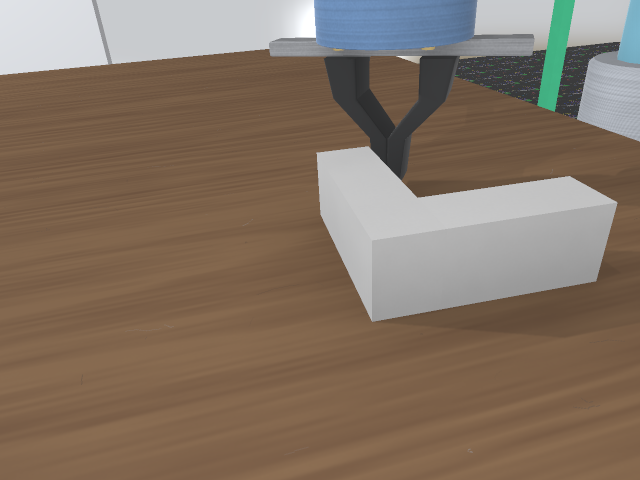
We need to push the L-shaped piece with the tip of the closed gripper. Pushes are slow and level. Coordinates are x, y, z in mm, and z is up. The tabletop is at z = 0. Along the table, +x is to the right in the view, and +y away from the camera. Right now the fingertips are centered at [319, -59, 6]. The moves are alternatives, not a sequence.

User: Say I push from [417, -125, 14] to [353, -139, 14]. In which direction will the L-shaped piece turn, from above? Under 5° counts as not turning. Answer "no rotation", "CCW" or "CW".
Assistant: CW

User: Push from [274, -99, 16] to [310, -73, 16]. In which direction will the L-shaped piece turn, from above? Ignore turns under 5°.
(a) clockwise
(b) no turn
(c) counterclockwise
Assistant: a

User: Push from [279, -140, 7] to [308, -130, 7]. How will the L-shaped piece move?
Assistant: It slides along with almost no turn.
